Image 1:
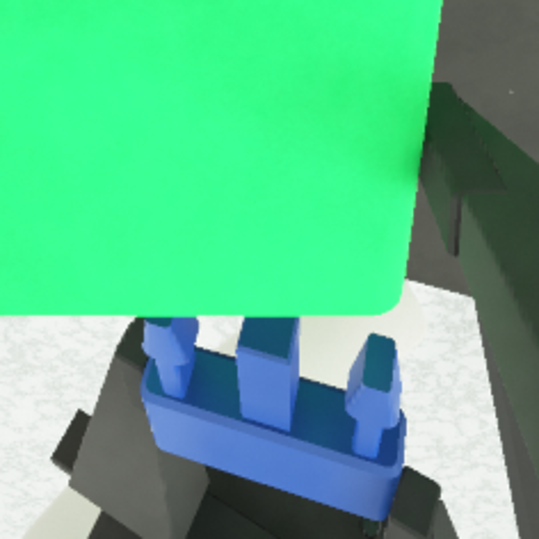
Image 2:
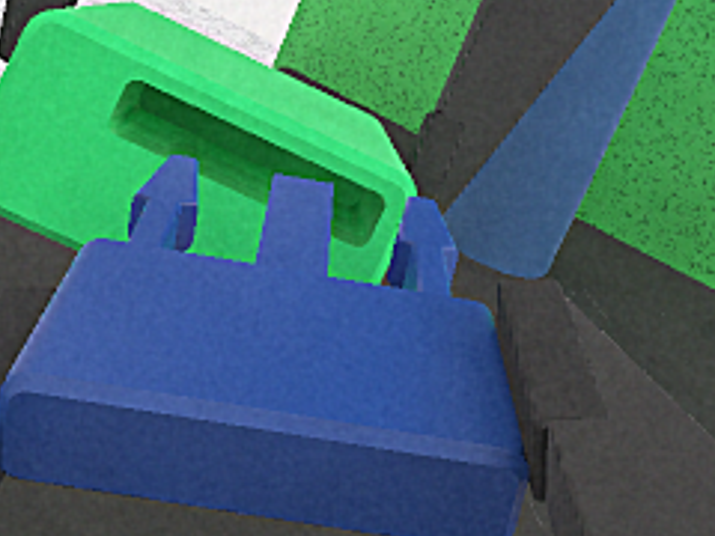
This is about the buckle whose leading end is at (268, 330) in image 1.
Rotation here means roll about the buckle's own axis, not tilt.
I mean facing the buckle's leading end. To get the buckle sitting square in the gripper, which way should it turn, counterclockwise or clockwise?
clockwise
